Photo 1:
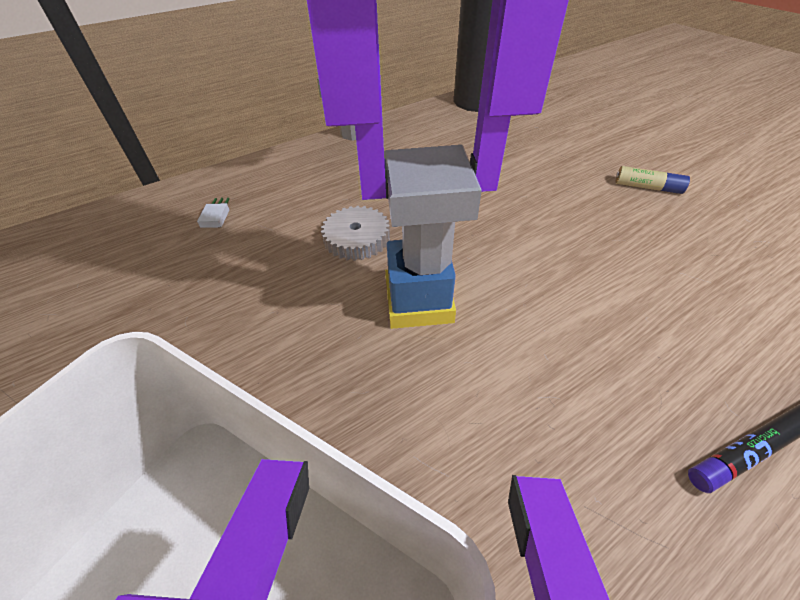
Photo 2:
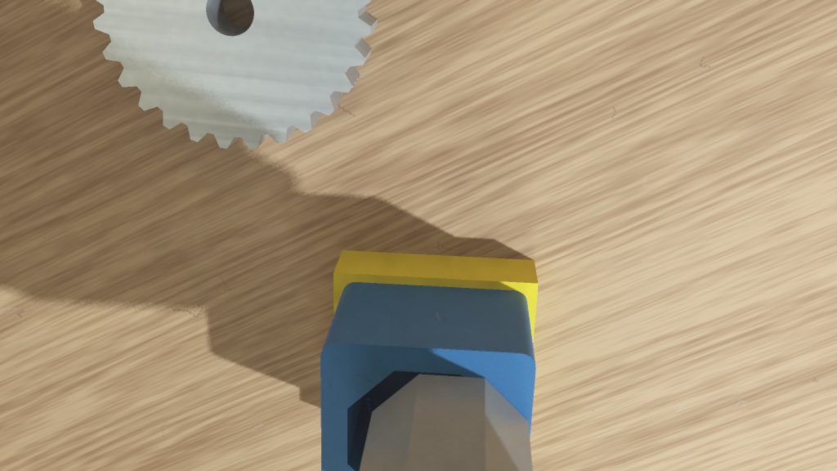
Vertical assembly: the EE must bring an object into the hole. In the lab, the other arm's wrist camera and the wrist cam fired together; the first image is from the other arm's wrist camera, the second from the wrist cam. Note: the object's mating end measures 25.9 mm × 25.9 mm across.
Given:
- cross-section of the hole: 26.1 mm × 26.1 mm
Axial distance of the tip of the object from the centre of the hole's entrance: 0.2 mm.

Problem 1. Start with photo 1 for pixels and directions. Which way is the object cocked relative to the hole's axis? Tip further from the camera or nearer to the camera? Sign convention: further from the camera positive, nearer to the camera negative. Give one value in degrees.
0
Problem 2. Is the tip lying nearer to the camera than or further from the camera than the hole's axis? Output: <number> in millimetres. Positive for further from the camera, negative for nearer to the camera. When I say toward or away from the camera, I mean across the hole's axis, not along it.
+0.5
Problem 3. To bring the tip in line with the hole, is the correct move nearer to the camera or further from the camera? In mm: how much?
Nearer, 0.5 mm
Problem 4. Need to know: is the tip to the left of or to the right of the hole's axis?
Right
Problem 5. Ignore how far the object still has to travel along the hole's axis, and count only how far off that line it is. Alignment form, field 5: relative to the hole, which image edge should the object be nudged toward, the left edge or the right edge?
Left edge
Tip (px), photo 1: (426, 257)
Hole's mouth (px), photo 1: (419, 258)
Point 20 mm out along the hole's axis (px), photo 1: (420, 230)
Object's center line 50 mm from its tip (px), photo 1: (429, 179)
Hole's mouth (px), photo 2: (424, 441)
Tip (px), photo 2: (448, 444)
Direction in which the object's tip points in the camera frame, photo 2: [0.07, -0.34, 0.94]
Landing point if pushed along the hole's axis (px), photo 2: (448, 443)
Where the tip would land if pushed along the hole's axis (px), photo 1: (426, 258)
